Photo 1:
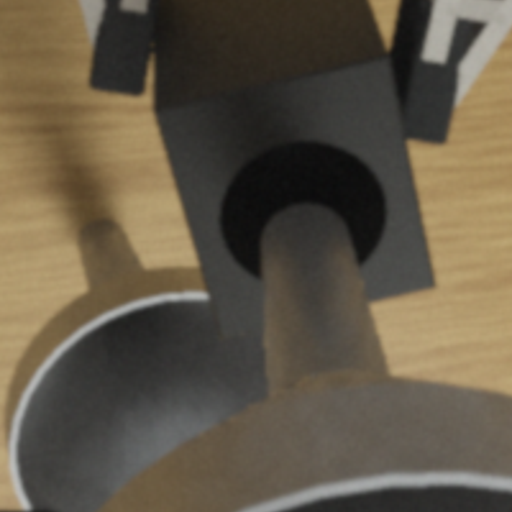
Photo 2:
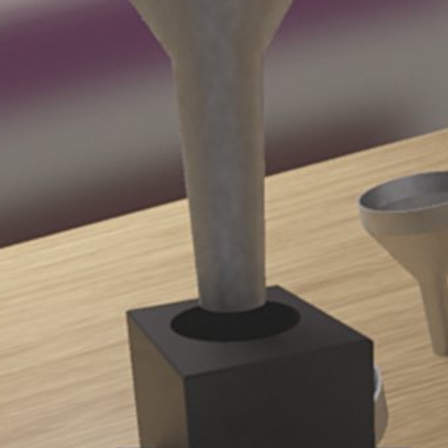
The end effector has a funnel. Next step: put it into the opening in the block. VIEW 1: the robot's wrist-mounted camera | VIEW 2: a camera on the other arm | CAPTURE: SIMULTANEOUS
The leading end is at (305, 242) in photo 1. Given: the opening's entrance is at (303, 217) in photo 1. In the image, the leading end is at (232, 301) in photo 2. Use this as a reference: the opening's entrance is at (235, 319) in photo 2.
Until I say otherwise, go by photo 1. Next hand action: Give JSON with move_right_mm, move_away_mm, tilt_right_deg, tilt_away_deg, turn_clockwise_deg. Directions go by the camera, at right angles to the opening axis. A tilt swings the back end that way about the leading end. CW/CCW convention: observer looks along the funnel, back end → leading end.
{"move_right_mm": 0.4, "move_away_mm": -2.2, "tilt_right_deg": 0, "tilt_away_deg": 0, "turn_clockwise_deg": 0}
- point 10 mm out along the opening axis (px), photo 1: (311, 259)
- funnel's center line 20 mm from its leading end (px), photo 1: (320, 334)
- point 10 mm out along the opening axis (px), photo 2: (231, 254)
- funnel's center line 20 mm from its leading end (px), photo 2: (224, 171)
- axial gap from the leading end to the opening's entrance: 2.1 mm
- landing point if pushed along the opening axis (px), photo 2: (233, 314)
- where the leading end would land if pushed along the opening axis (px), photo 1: (303, 234)
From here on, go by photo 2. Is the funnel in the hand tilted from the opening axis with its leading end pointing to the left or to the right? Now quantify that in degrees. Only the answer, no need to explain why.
0°
